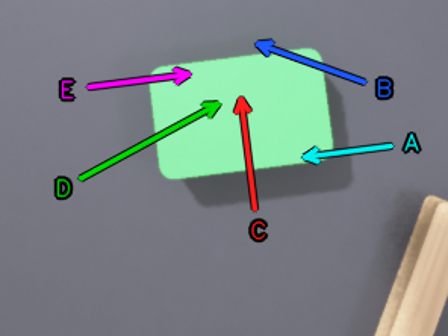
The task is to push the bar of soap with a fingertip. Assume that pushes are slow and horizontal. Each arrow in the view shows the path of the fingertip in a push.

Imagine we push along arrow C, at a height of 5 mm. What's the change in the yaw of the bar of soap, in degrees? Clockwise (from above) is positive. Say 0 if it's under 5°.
0
